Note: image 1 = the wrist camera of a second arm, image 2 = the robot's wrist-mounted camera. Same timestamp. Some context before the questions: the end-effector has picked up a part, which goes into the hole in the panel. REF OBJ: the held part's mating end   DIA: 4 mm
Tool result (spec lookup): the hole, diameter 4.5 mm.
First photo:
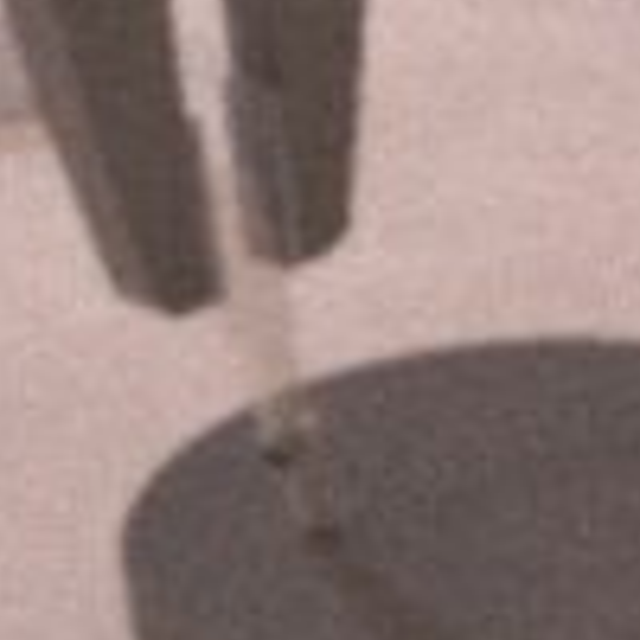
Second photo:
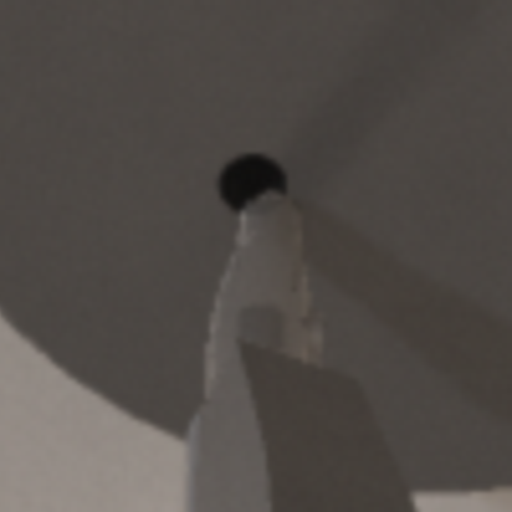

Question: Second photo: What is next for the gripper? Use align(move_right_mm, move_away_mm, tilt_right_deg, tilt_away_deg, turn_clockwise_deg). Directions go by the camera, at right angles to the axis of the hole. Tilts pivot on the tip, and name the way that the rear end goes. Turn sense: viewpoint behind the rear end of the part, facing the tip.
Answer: align(-1.3, -1.7, 5, -6, 0)
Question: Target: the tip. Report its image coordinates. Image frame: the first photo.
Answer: [322, 543]
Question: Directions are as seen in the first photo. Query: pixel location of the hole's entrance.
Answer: [319, 536]
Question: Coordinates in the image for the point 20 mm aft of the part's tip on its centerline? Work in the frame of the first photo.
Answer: [271, 361]
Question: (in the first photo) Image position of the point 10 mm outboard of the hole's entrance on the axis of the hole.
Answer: [306, 443]
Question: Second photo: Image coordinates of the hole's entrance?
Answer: [252, 185]
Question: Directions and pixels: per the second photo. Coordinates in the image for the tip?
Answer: [273, 209]
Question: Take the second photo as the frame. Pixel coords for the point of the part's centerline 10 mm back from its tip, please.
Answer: [263, 302]
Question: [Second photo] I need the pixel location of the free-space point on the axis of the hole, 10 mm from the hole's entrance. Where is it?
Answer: [255, 261]
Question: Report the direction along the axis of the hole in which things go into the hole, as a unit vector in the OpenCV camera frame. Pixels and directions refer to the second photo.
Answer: [0.00, -0.36, 0.93]
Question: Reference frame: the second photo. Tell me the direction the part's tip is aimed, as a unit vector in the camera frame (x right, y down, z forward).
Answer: [0.08, -0.46, 0.89]
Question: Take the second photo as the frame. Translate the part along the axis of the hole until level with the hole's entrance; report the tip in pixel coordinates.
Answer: [273, 207]
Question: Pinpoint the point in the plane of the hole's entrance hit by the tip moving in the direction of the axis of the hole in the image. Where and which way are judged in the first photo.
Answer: [322, 546]
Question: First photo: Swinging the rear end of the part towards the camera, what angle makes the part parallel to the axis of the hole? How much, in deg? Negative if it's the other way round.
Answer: -3
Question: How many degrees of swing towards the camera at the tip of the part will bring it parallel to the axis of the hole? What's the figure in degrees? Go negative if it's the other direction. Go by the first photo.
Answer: +3
